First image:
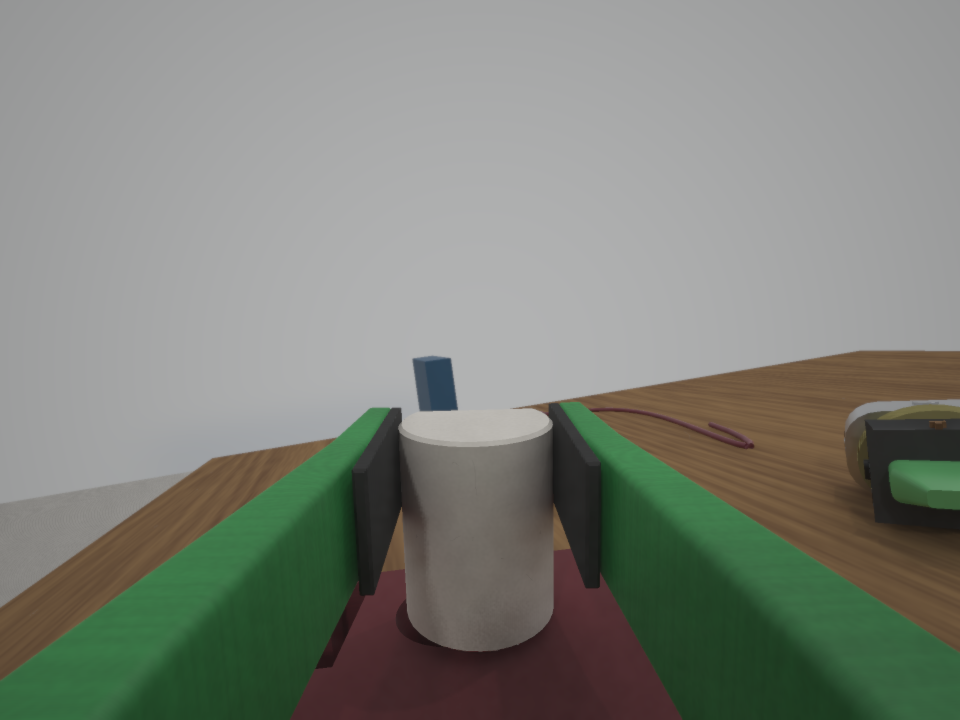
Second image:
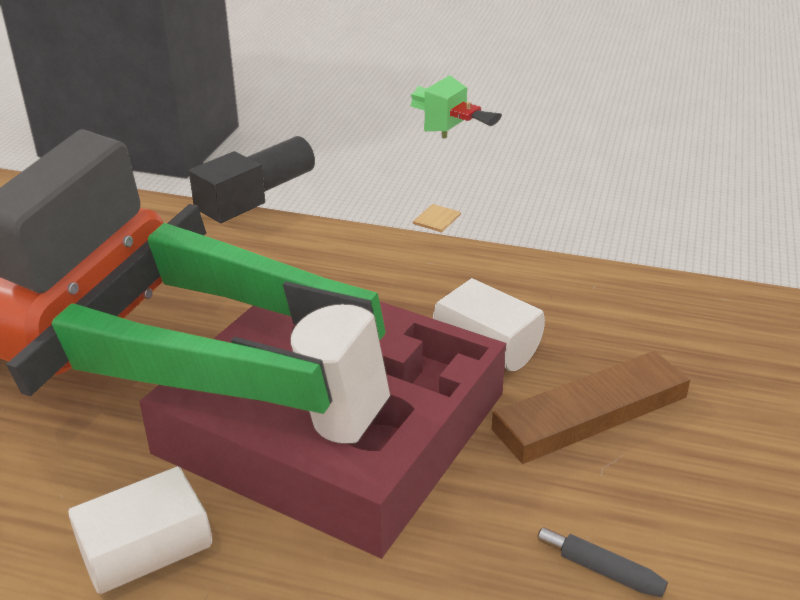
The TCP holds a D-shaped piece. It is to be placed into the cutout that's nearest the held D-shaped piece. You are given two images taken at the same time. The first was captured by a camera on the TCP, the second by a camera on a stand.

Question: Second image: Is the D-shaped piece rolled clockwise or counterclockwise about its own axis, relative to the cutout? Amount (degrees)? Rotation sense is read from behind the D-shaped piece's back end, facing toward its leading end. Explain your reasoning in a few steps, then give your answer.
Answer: Across its leading end, its midline runs from (327, 406) to (380, 421)
Matched to the cutout, that would run from (328, 405) to (379, 421)
So it's rolled about 1° counterclockwise
=> Counterclockwise, 1°
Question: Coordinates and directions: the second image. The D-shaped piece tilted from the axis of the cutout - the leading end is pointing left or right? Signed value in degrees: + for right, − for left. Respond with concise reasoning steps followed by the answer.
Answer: Leading end at (353, 413)
30 mm back along its center line: (340, 356)
If it were straight, that would be at (351, 353)
The difference has a component of 11.1 px left
At about 2.68 px/mm, that's 11.1 / 2.68 = 4.1 mm
Its back end leans asin(4.1 / 30) = 8° that way, so its leading end points right
=> 8
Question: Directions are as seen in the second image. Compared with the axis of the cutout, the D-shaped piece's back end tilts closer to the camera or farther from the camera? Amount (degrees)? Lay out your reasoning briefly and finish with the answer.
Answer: Leading end at (353, 413)
30 mm back along its center line: (340, 356)
If it were straight, that would be at (351, 353)
The difference has a component of 2.1 px closer to the camera
At about 1.67 px/mm, that's 2.1 / 1.67 = 1.3 mm
Its back end leans asin(1.3 / 30) = 2° that way, so its leading end points farther from the camera
=> Closer, 2°
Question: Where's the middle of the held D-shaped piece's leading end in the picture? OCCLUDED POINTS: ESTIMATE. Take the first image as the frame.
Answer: (480, 603)
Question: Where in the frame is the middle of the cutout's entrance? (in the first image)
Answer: (465, 604)
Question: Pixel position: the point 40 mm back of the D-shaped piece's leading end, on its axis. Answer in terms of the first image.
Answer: (475, 431)
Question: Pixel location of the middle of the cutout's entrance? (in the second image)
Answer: (376, 421)
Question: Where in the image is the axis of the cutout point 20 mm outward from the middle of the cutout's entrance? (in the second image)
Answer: (375, 382)
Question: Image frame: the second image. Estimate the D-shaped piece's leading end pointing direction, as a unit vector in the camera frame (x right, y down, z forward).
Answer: [0.14, 0.78, 0.61]
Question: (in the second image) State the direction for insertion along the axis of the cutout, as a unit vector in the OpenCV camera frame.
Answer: [0.00, 0.82, 0.58]
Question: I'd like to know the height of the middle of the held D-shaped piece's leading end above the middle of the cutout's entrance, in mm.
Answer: 3.8 mm
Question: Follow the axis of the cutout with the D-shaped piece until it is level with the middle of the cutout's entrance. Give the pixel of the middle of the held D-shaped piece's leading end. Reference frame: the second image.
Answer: (354, 420)
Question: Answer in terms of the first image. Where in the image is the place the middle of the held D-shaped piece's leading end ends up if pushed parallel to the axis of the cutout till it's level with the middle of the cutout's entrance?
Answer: (482, 620)
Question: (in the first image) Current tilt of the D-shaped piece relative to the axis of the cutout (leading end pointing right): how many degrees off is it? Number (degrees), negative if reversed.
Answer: -6
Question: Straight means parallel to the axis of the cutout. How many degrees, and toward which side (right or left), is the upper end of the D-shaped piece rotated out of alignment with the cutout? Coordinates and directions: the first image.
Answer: 6° to the right
